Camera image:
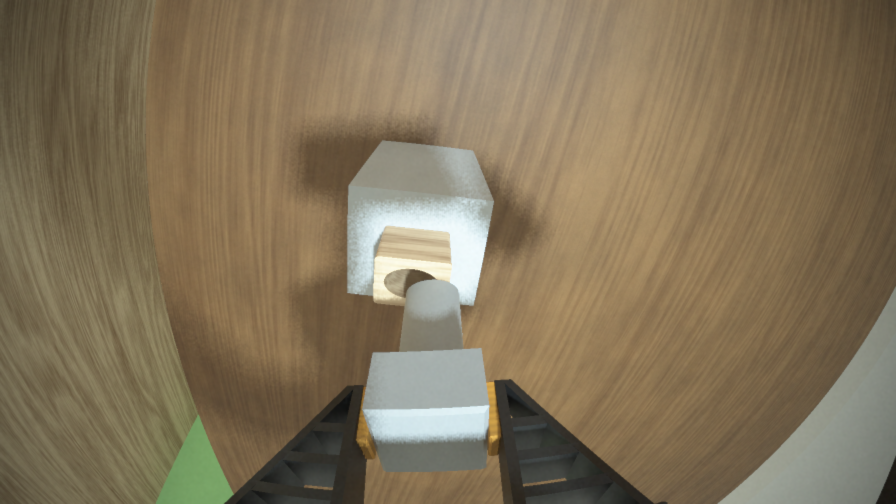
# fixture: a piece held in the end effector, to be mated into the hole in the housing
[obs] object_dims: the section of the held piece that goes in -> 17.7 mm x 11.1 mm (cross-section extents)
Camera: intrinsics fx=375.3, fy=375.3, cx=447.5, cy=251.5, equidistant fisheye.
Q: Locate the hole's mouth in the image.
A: (411, 284)
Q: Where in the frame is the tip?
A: (432, 292)
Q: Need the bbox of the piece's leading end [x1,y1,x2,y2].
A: [408, 280, 455, 303]
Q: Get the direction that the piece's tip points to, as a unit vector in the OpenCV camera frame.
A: [-0.02, -0.46, 0.89]
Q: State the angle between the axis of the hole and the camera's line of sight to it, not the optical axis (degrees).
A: 33°
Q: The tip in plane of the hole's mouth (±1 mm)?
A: yes
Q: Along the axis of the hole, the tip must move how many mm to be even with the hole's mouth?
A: 0 mm
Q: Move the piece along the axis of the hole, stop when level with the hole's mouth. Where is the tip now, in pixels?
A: (432, 292)
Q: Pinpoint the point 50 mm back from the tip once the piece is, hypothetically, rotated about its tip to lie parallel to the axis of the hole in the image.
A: (430, 410)
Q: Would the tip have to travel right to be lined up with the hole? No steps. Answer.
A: no
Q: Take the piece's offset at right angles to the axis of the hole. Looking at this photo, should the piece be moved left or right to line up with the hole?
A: It should be moved left.
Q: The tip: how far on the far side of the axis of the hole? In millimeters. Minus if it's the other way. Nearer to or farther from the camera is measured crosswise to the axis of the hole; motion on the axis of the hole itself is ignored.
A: 3
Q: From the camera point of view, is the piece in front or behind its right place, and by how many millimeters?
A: Behind, 3 mm
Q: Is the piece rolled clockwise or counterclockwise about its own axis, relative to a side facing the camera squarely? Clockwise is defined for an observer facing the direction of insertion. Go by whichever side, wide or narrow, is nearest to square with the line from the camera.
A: counterclockwise
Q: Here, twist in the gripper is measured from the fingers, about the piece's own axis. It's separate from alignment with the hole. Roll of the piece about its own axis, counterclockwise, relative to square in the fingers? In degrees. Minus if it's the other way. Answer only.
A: 0
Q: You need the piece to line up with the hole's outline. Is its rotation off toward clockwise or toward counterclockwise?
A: It's off toward counterclockwise.
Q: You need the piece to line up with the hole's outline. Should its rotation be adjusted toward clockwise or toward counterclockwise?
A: It should be adjusted toward clockwise.
